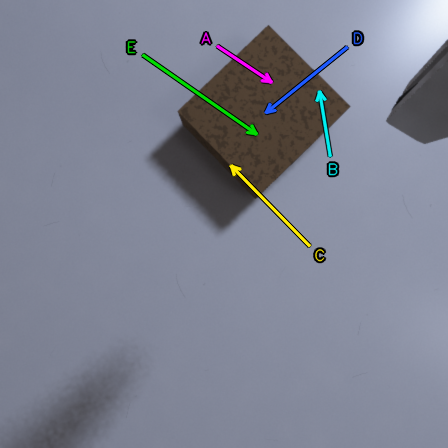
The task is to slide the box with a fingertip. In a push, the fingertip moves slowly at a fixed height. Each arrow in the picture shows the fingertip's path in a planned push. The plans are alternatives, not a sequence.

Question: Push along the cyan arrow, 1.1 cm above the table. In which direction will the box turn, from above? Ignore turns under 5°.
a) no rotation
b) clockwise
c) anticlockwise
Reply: c

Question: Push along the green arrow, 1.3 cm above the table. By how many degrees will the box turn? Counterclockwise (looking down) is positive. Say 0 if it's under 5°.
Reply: 28
